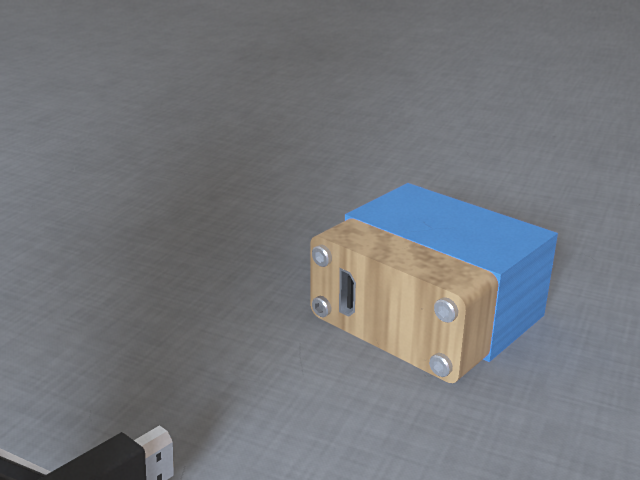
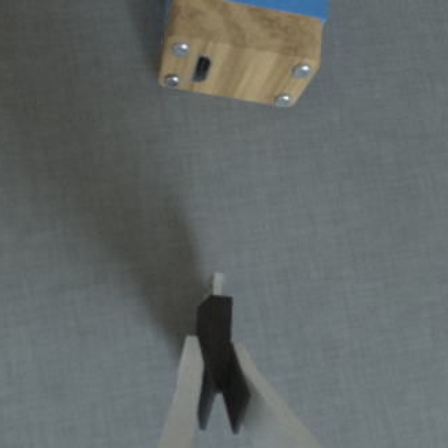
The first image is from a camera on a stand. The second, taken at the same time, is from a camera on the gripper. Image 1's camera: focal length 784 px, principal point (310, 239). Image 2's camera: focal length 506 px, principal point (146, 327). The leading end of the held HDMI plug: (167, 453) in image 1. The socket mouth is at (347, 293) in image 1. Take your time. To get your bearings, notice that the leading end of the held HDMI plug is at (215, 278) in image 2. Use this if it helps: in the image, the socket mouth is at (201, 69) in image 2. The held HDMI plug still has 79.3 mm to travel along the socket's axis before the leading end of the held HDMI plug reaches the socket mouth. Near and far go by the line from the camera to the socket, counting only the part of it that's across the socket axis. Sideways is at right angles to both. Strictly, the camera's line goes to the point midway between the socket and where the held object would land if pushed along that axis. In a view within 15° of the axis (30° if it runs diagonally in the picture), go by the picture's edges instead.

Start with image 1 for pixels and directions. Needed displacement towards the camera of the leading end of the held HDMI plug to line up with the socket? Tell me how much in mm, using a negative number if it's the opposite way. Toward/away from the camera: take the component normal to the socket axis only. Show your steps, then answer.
Image 1: leading end at (167, 453), socket at (347, 293)
Image 2: leading end at (215, 278), socket at (201, 69)
Let g be the gap along the axis, d the offset away from image 1's camera, and s the offset downward in image 1
s ≈ 10.1 mm
In image 1 it looks 54.3 mm out along the axis: 0.75 g + 0.66 d - 0.02 s = 54.3
In image 2 it looks 12.4 mm across the axis (right is positive): -0.8 d + 0.61 s = 12.4
Solving: g = 79.5 mm, d = -7.8 mm
=> -7.8
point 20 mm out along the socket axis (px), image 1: (302, 321)
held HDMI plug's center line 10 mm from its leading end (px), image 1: (132, 475)
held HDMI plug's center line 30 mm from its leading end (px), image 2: (211, 360)
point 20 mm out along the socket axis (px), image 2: (196, 118)
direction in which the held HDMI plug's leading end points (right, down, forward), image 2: [0.08, -0.97, 0.21]
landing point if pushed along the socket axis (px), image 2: (233, 77)
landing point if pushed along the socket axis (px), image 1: (380, 313)
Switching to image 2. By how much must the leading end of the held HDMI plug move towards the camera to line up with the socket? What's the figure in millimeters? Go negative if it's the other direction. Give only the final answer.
3.7
